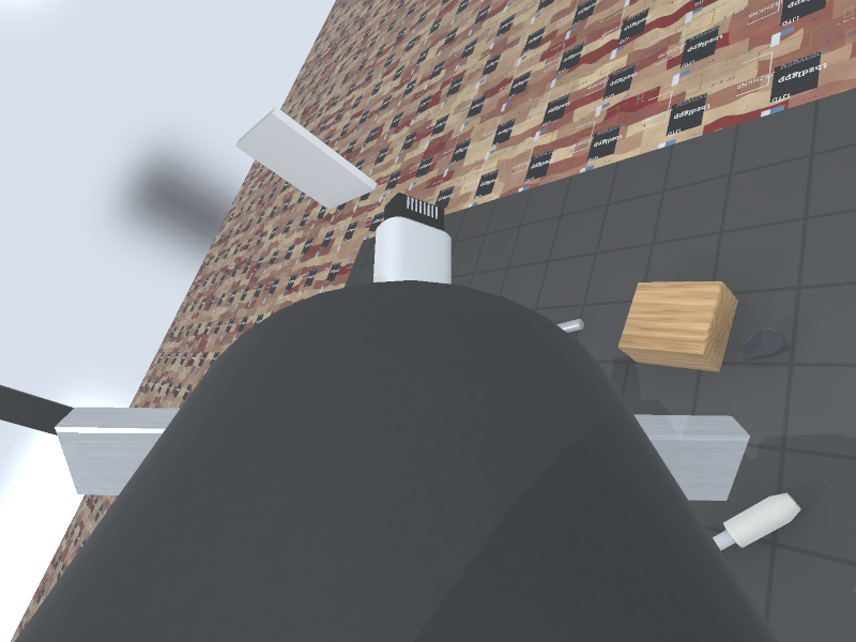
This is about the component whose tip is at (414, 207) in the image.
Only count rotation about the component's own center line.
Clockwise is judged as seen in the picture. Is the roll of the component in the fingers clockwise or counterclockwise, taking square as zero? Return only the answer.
clockwise
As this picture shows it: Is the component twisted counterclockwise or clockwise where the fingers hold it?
clockwise
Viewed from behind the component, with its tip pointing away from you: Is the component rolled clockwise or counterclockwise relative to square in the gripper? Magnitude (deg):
clockwise, 30°
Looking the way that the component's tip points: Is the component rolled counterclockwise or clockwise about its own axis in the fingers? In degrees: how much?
clockwise, 30°
